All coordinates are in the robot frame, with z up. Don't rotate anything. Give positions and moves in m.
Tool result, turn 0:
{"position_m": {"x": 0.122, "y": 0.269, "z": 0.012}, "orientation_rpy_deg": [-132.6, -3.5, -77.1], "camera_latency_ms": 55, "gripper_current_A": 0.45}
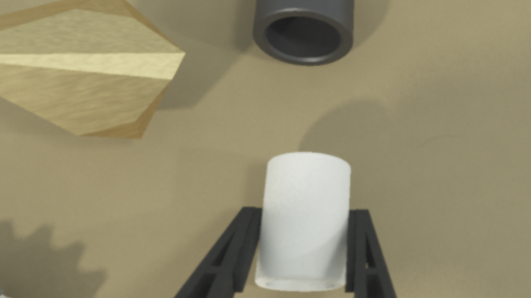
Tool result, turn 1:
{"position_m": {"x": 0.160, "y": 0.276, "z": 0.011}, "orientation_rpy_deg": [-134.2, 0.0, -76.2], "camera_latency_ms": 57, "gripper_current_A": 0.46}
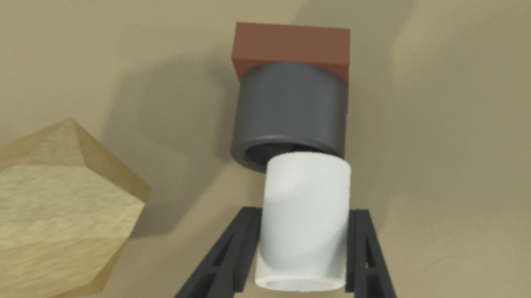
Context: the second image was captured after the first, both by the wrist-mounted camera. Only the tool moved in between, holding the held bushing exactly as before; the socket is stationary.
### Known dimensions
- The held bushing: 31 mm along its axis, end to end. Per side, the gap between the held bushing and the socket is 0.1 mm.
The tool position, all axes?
{"x": 0.160, "y": 0.276, "z": 0.011}
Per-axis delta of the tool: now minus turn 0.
{"x": 0.038, "y": 0.007, "z": -0.001}
